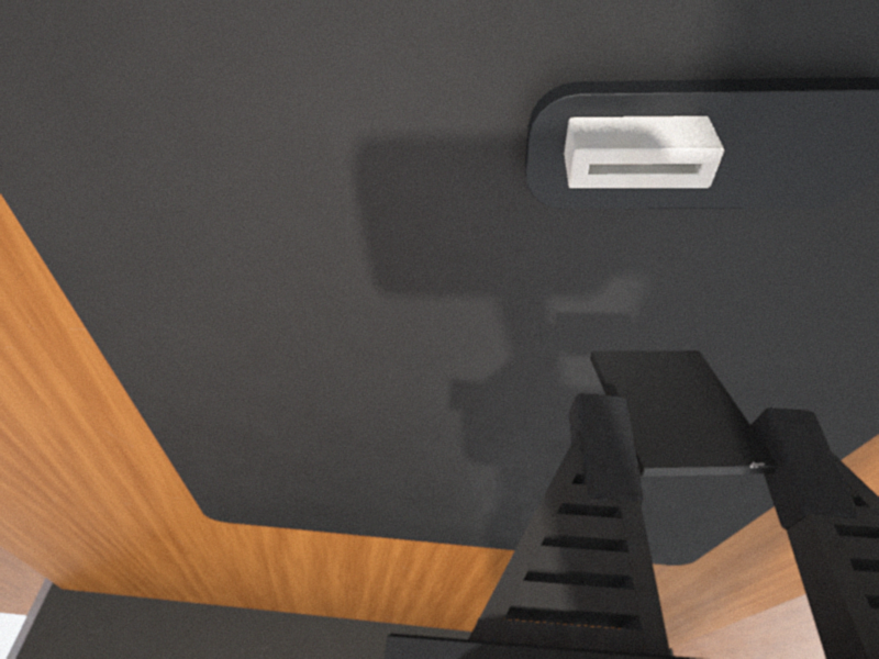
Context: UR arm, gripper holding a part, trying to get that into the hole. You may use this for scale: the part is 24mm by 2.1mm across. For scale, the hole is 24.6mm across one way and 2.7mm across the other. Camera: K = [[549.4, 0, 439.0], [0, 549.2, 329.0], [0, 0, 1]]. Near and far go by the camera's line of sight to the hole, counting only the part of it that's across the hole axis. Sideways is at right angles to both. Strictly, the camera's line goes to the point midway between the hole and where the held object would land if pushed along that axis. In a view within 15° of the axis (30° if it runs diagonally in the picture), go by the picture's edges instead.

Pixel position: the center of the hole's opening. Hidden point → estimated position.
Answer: (643, 169)
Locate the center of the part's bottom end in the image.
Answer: (644, 353)
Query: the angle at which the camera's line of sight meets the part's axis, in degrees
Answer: 45°
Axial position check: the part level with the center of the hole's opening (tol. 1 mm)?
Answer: No
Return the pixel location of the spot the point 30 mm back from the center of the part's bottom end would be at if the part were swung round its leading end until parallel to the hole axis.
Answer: (672, 483)
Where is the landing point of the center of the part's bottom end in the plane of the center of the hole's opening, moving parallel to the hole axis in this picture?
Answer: (621, 248)
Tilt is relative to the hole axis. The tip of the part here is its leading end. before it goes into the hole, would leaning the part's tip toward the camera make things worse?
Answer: no
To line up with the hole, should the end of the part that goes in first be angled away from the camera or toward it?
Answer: toward
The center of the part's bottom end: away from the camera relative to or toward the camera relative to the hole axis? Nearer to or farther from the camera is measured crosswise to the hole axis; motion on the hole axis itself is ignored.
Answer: Away
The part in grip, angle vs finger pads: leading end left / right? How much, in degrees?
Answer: Left, 6°
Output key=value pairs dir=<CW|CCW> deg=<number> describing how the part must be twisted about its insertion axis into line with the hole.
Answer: dir=CCW deg=5
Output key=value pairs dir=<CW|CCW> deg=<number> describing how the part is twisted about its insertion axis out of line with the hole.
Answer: dir=CW deg=5
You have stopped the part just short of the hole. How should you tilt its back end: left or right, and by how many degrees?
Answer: Left, 12°
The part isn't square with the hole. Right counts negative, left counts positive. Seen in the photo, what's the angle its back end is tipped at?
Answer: -12°
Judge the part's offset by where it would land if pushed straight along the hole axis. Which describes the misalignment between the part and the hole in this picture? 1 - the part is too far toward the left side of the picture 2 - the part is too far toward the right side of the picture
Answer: 1
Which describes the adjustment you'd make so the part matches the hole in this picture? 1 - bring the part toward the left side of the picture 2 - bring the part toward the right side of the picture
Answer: 2
